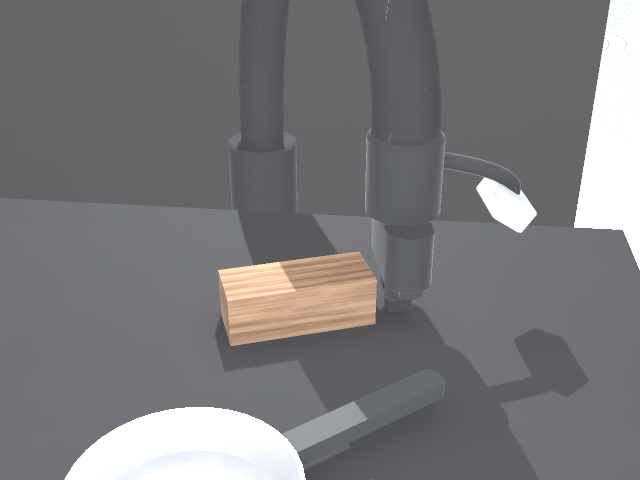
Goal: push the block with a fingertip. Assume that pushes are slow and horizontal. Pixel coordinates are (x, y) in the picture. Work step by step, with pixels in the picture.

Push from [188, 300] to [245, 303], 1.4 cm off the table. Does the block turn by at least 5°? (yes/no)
Center of mass: [297, 297]
The line of the push goes through the center of mass.
That leaves almost no lever to turn it.
Answer: no
